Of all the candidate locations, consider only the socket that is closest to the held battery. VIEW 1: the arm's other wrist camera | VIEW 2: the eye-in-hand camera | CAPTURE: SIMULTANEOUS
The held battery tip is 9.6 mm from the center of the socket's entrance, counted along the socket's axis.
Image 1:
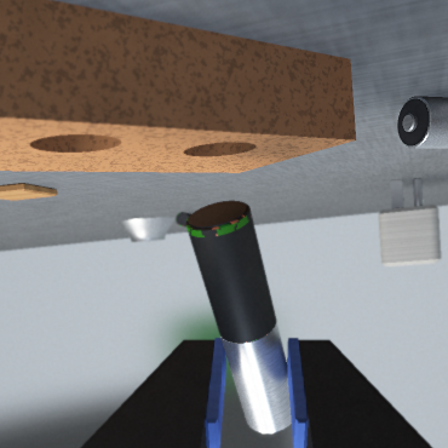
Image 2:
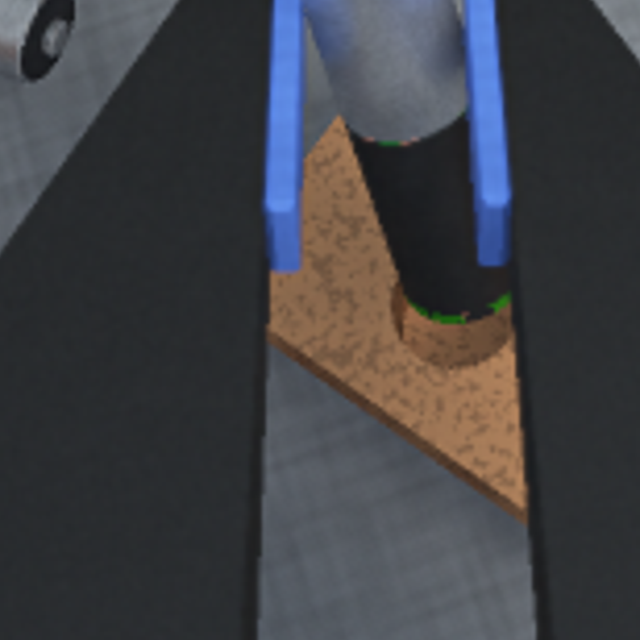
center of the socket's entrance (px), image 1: (220, 149)
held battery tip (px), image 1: (217, 213)
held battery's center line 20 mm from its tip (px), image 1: (245, 316)
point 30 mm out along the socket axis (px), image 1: (238, 339)
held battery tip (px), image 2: (465, 275)
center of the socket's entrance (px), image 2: (455, 303)
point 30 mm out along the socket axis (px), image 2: (429, 207)
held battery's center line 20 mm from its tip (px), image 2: (412, 108)
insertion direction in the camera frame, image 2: [0.04, 0.40, 0.92]
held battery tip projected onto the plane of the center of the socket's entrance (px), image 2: (471, 302)
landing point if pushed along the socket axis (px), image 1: (211, 150)

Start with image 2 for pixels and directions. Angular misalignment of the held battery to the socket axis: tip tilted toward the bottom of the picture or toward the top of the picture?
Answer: down

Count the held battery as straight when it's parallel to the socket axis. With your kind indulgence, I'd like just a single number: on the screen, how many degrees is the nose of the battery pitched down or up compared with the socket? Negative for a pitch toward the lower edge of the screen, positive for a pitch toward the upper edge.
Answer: -24.7°

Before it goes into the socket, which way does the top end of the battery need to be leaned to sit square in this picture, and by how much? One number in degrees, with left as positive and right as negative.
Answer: -8.6°

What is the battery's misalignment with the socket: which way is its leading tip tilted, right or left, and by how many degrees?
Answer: Right, 8.6 degrees

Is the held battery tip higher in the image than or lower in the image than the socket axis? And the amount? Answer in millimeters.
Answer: 0.1 mm higher
